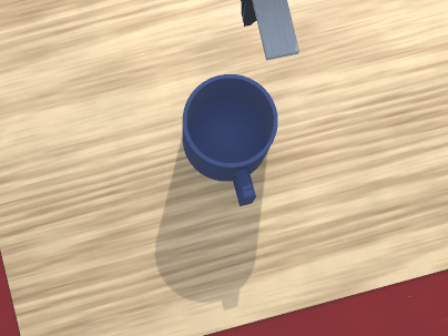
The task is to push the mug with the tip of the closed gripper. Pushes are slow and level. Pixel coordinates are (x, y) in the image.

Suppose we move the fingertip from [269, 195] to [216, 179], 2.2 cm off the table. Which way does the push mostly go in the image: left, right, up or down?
left

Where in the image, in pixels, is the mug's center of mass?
[229, 137]

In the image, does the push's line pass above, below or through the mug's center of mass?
Below it

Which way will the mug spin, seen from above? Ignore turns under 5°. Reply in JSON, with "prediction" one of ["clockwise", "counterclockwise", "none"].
{"prediction": "clockwise"}
